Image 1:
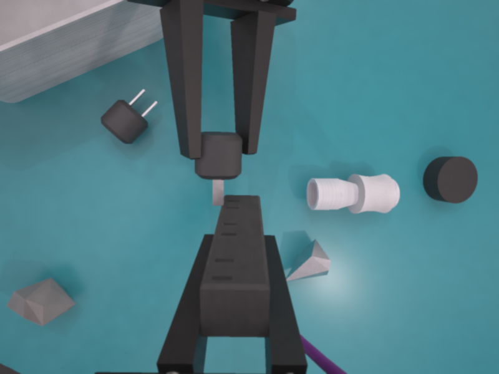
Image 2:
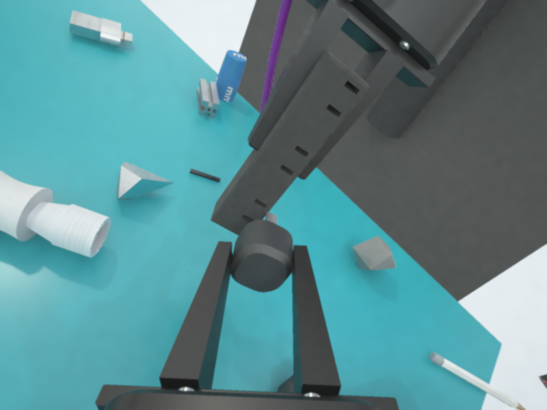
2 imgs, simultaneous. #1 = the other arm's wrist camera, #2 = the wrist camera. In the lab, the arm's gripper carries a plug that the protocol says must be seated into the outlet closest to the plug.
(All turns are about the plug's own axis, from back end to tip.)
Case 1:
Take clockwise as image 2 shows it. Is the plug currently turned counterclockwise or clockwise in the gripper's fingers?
Clockwise
